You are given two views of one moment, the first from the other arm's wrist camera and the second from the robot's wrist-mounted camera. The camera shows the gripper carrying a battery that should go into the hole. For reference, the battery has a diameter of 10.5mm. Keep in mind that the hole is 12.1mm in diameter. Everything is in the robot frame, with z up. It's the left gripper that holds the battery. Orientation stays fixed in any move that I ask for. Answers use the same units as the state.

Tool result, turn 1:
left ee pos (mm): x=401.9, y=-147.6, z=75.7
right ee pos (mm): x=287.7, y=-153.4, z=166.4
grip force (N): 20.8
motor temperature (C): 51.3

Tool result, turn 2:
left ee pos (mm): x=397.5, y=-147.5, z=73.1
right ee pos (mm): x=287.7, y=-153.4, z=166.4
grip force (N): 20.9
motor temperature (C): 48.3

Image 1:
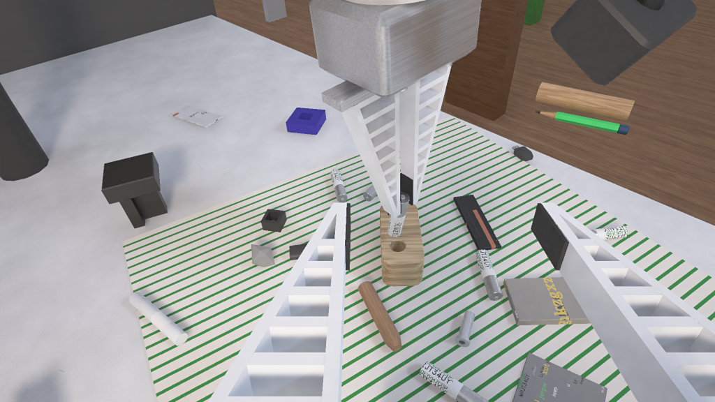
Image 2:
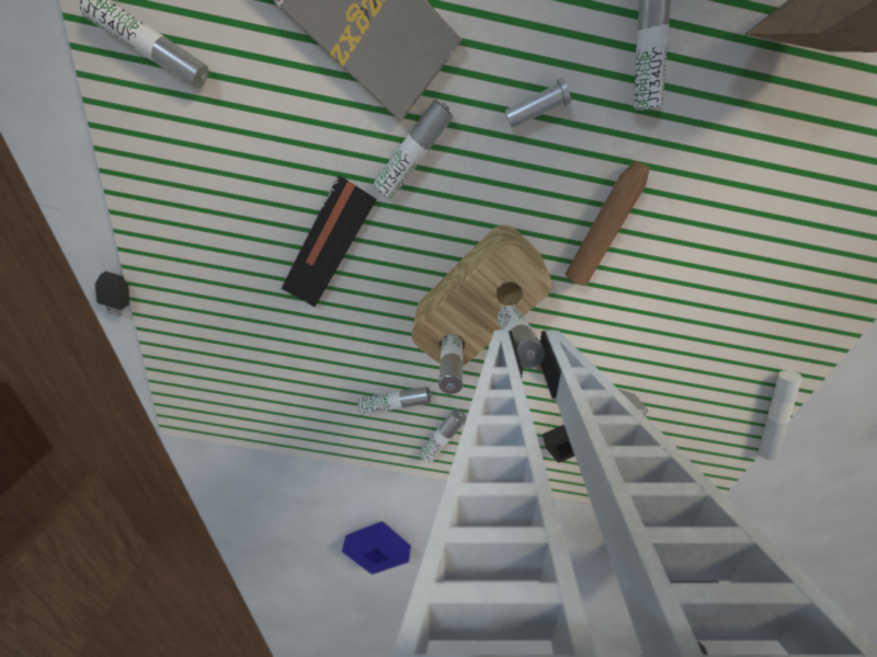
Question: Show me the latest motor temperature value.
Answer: 48.3 C
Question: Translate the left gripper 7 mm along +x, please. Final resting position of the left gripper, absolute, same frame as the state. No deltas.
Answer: x=404.5, y=-147.5, z=73.1
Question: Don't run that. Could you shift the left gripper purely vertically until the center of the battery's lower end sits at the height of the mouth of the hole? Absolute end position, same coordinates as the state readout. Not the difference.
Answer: x=397.5, y=-147.5, z=61.6
